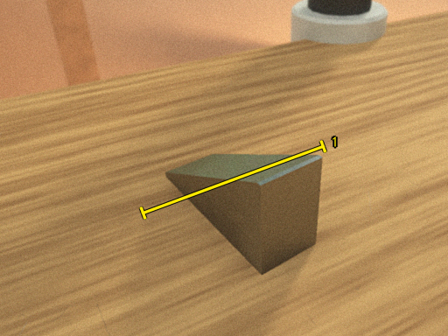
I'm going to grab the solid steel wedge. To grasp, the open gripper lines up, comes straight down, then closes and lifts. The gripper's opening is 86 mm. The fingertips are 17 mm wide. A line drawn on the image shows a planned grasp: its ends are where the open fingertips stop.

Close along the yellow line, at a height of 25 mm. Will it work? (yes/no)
yes
